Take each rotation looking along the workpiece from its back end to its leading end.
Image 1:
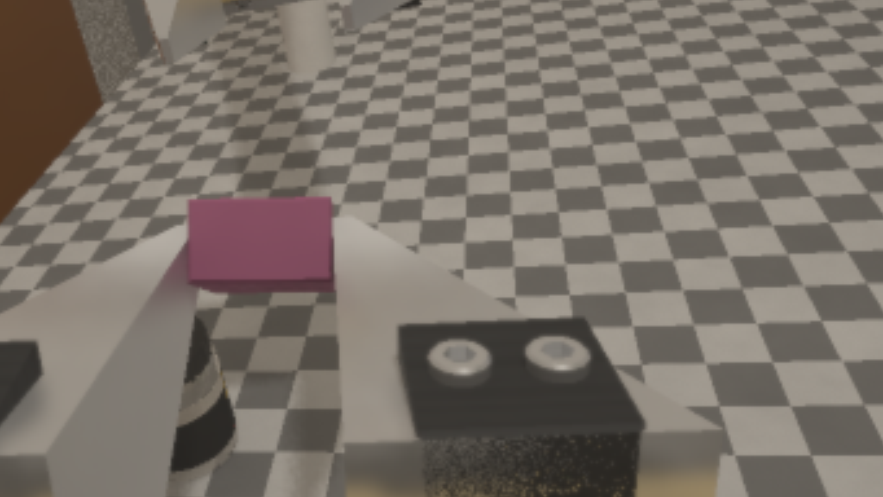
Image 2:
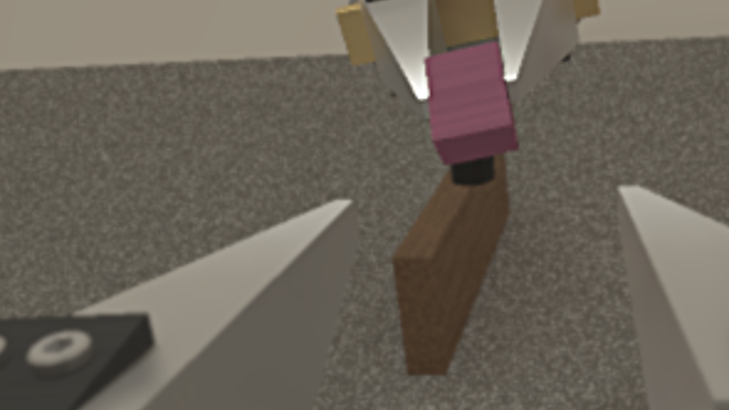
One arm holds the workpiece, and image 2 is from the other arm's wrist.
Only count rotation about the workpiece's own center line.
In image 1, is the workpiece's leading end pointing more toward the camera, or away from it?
away
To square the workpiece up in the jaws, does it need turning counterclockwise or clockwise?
counterclockwise
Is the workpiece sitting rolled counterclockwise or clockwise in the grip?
clockwise
